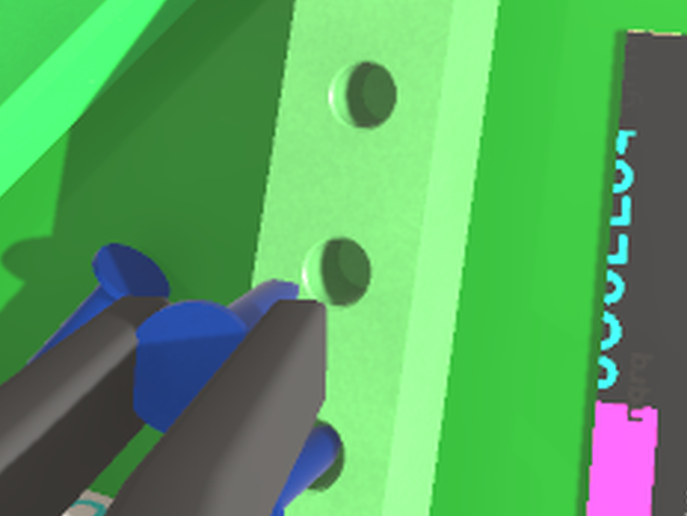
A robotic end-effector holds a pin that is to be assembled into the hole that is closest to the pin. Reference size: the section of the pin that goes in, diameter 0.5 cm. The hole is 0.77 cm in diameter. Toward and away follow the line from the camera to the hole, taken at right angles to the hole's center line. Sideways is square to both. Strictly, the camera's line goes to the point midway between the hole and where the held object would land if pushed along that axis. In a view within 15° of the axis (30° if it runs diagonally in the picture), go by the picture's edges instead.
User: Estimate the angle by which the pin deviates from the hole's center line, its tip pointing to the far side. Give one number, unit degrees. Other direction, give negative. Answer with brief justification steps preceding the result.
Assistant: Tip at (295, 286)
20 mm back along its center line: (228, 338)
If it were straight, that would be at (201, 334)
The difference has a component of 22.2 px to the near side
At about 10.53 px/mm, that's 22.2 / 10.53 = 2.1 mm
Its tail end leans asin(2.1 / 20) = 6° that way, so its tip points to the far side
Answer: 6
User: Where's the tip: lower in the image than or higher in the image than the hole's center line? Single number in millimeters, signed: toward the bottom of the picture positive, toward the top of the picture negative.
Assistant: -0.7
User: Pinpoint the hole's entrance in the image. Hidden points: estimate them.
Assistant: (336, 272)
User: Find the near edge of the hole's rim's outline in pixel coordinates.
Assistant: (365, 257)
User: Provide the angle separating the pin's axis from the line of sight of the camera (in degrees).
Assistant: 21 degrees
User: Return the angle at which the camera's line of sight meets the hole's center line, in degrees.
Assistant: 25 degrees
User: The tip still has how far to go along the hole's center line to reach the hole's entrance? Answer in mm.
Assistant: 9.0 mm
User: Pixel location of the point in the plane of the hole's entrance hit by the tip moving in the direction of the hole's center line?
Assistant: (329, 269)
